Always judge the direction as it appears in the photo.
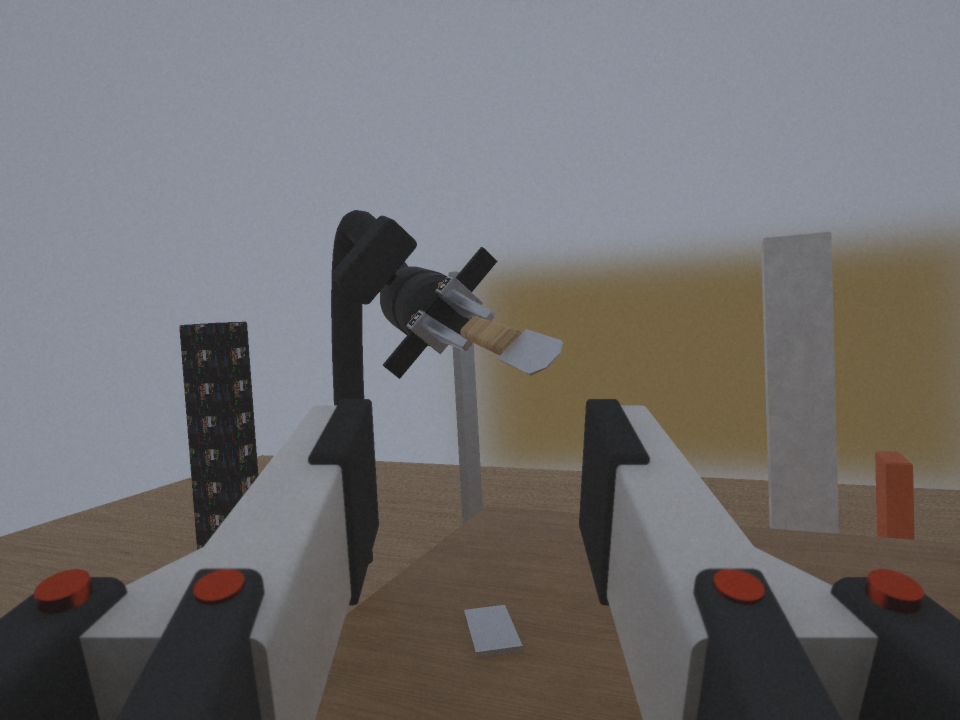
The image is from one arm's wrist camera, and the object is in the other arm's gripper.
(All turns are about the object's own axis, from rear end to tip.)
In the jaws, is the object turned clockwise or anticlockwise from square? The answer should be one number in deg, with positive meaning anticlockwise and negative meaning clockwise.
-6.0
